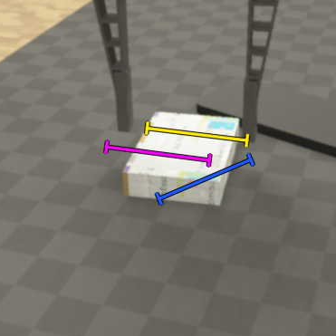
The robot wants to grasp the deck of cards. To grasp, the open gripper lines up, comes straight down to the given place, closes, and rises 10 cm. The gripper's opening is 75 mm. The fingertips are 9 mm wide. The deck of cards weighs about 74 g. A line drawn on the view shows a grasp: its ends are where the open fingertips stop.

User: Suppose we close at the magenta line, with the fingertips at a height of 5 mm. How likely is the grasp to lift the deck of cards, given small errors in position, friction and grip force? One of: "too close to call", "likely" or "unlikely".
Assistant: unlikely
